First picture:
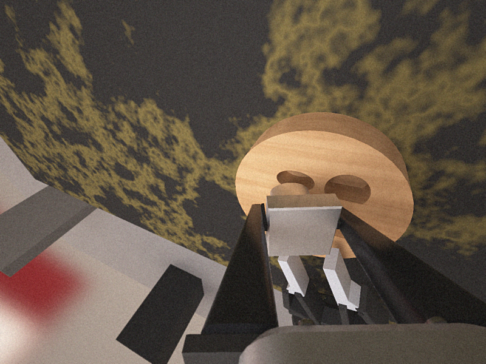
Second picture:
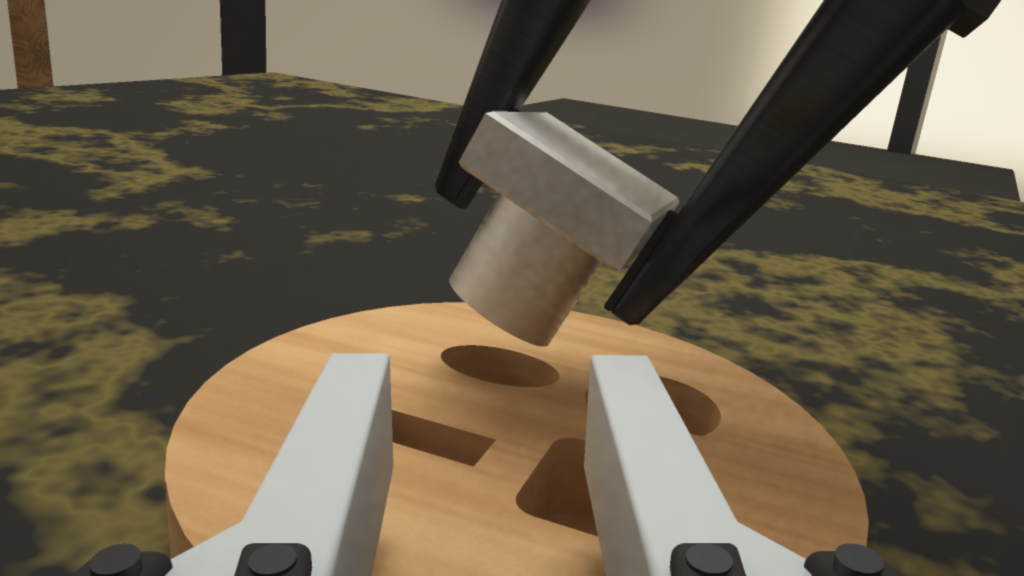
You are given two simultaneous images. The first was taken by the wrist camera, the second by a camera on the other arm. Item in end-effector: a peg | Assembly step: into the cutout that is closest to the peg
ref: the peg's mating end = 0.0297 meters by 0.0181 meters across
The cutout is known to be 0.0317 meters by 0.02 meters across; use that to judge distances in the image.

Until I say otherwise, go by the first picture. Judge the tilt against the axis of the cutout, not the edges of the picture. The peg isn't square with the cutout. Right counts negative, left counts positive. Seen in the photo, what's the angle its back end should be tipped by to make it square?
21.6°
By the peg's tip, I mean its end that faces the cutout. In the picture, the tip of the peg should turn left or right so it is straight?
right
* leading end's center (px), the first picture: (289, 192)
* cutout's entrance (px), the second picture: (499, 365)
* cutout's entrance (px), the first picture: (295, 180)
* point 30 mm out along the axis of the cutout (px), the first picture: (285, 205)
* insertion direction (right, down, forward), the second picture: [-0.09, 0.93, 0.35]
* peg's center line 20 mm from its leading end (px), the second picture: (540, 244)
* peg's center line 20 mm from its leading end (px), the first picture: (294, 208)
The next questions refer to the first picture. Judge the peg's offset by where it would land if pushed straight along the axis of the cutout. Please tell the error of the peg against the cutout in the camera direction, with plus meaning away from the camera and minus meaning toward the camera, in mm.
+0.7 mm
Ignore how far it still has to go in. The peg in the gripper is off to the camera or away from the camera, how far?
Away from the camera, 0.7 mm.
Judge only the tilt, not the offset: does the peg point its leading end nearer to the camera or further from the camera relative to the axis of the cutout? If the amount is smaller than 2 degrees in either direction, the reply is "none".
further
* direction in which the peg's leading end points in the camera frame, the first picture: [0.01, -0.55, 0.84]
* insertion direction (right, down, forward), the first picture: [0.40, -0.60, 0.69]
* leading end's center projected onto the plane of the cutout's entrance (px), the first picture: (293, 181)
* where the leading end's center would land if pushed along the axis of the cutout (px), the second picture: (494, 364)
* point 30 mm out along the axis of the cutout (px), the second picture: (509, 252)
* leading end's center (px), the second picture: (499, 310)
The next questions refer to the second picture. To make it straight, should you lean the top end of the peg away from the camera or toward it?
away
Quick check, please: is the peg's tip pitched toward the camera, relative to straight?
No
